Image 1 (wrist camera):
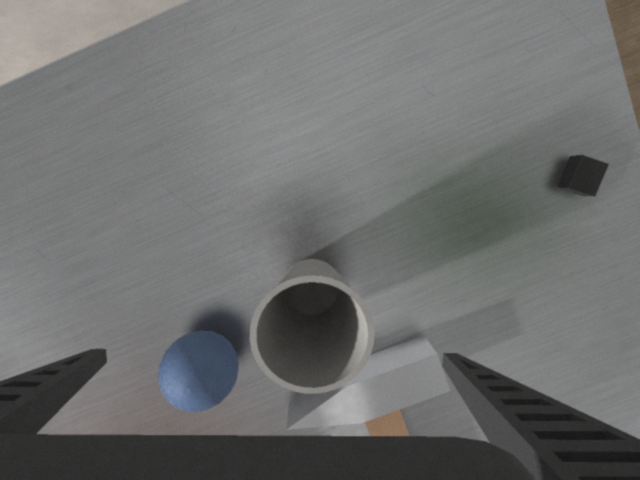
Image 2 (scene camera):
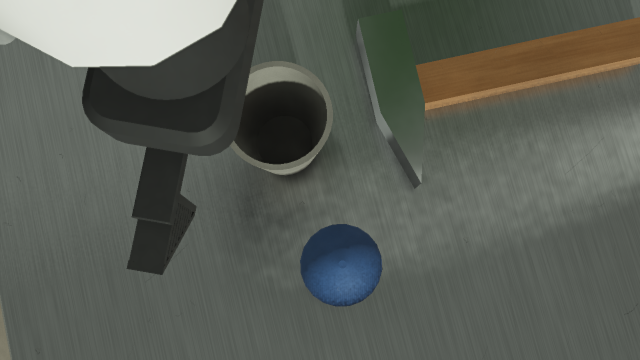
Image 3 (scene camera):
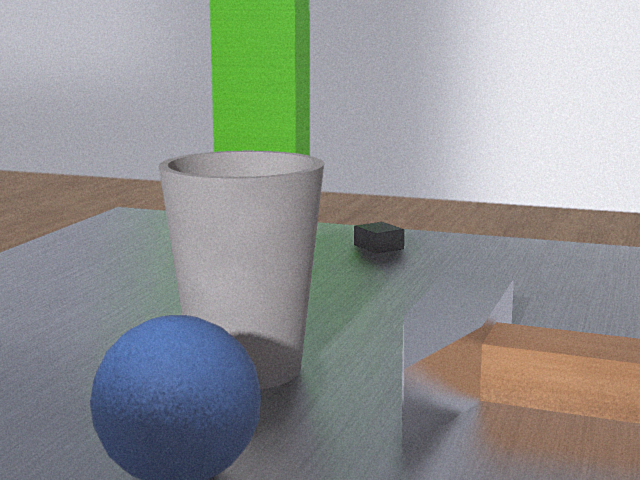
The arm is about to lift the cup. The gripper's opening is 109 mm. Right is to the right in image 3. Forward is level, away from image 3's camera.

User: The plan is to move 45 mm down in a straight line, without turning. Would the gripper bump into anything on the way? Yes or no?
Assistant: No
